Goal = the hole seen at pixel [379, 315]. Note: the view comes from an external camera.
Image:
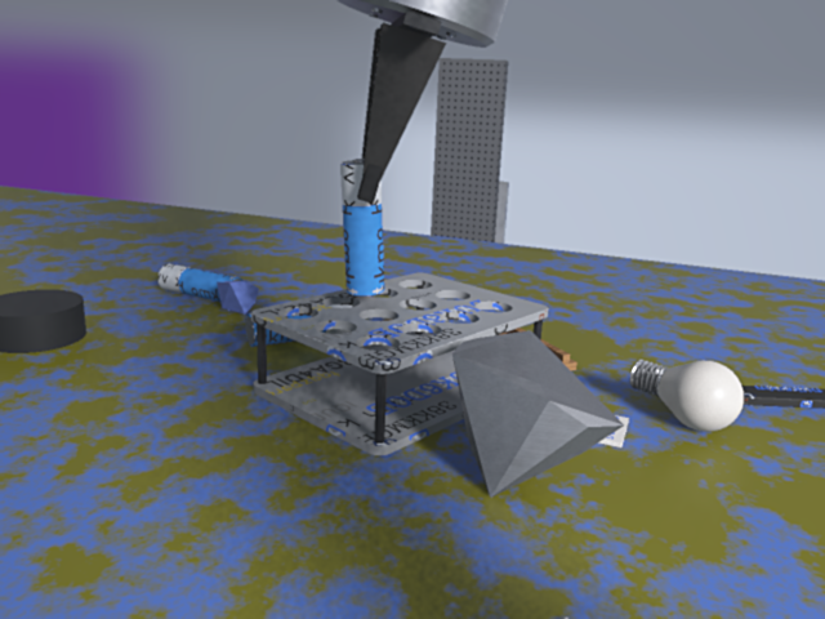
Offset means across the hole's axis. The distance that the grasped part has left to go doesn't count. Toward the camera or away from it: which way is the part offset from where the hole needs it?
Away
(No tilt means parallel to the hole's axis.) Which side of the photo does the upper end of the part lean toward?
The left.
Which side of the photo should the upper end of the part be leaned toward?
The right.
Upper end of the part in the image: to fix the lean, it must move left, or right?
right
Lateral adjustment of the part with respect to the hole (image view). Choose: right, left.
Right
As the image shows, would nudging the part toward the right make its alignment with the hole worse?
No
